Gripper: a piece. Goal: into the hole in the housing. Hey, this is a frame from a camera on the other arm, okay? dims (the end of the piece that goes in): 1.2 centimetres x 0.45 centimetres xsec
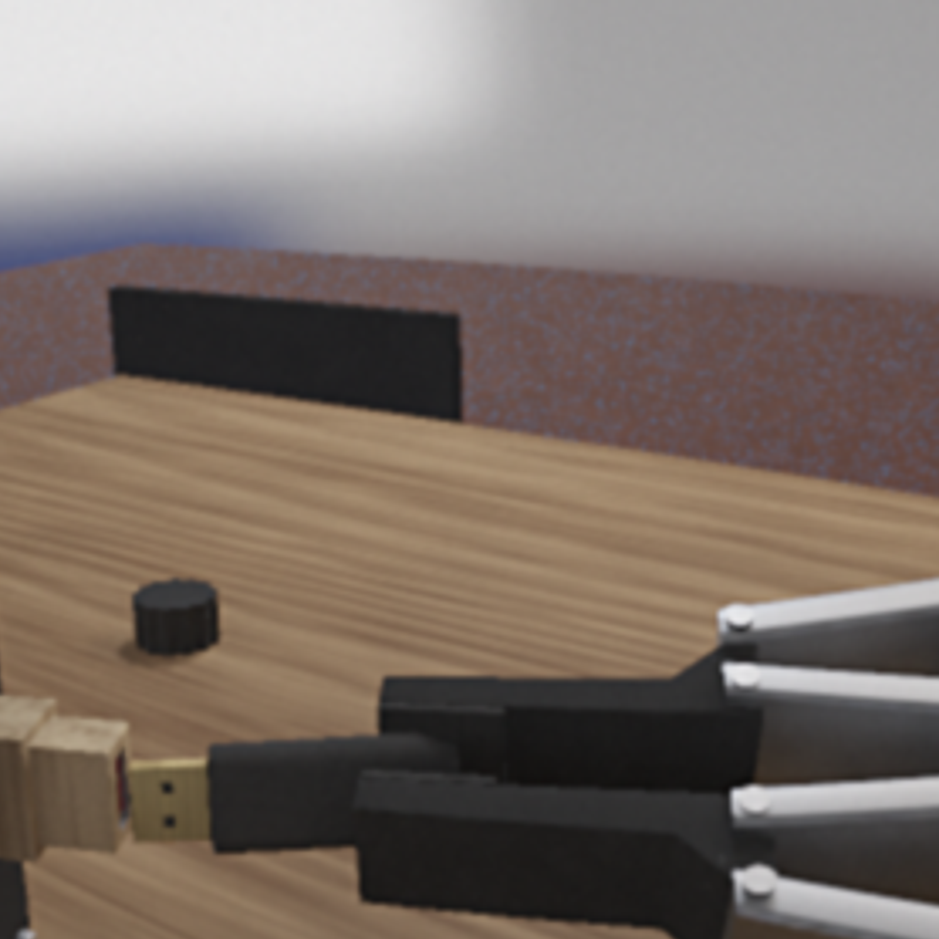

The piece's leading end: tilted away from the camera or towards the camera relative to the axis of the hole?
towards
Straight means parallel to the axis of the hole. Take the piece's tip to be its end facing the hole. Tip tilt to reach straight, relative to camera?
12° away from the camera.
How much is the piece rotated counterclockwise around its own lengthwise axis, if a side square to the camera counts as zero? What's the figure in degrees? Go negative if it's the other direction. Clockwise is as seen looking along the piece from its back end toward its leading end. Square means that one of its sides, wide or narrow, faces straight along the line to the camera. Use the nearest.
13
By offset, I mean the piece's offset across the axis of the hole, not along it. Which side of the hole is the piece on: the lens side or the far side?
the lens side
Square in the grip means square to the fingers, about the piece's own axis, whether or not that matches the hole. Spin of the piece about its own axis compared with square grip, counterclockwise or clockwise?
clockwise
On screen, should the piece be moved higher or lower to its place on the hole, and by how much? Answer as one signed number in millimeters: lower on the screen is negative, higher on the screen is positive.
+2.1 mm
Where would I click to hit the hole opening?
(122, 788)
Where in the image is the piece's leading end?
(132, 802)
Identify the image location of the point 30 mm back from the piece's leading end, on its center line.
(328, 793)
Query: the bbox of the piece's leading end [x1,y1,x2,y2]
[128, 761, 135, 843]
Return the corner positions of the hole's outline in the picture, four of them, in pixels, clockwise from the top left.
(124, 745), (131, 815), (120, 830), (114, 760)
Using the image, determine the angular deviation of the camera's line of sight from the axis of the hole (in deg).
72 degrees
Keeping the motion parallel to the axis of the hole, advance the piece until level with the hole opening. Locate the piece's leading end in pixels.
(114, 801)
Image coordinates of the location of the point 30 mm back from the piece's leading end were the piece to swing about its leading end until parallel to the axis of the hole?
(325, 818)
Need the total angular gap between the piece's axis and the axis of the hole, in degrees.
14 degrees
